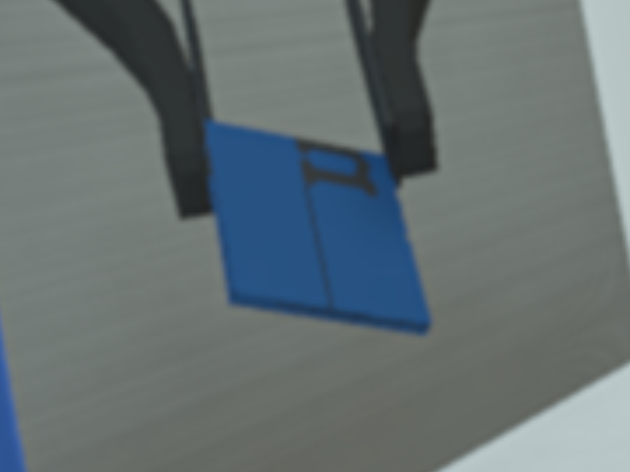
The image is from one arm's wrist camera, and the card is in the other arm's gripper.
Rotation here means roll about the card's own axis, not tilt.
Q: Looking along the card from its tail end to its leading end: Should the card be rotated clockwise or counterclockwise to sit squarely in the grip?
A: clockwise

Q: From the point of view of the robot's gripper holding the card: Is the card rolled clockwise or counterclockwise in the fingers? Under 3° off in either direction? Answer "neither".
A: counterclockwise

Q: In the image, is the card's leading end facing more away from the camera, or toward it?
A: toward

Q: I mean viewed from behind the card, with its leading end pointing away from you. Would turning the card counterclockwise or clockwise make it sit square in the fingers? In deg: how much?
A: 26° clockwise

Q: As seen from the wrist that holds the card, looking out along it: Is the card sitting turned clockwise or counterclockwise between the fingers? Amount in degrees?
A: 26° counterclockwise
